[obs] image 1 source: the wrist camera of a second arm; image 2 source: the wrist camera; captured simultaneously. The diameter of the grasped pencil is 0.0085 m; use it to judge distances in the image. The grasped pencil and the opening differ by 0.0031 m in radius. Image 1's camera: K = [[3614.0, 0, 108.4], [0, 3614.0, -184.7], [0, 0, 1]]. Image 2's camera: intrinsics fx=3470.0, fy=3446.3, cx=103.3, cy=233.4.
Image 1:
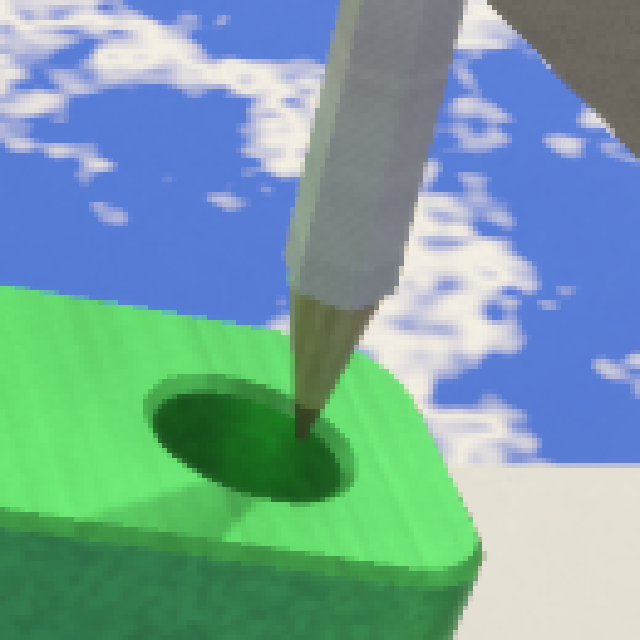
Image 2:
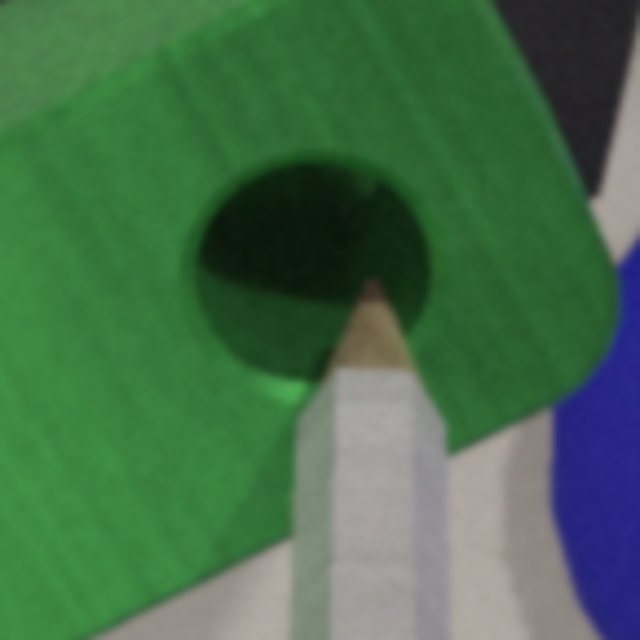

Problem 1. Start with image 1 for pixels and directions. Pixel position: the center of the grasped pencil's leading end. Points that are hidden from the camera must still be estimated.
(301, 437)
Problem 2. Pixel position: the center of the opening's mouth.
(250, 436)
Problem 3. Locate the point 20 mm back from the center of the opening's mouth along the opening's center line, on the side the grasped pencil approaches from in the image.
(334, 205)
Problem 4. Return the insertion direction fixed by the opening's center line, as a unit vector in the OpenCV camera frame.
[-0.29, 0.89, 0.35]
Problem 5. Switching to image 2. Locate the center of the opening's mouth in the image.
(313, 278)
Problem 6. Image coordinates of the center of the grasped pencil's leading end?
(373, 287)
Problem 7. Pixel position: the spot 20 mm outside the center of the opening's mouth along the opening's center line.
(337, 402)
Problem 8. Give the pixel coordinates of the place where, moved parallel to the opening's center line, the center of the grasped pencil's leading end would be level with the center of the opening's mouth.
(370, 278)
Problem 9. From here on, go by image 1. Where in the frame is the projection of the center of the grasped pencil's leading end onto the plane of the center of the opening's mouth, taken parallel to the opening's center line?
(294, 455)
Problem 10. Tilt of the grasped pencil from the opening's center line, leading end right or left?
Right
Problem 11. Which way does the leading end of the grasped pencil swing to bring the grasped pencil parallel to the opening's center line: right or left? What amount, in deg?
6 degrees left
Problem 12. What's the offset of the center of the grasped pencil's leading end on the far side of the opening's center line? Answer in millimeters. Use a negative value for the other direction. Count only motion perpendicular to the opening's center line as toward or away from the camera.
-0.3
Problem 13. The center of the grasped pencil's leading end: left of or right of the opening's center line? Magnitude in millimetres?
3.5 mm right
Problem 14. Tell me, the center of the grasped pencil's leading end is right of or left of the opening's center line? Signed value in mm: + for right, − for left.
3.5
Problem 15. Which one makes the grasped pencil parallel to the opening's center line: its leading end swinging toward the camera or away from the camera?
Toward
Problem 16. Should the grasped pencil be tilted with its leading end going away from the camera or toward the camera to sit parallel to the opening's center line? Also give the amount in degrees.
10 degrees toward
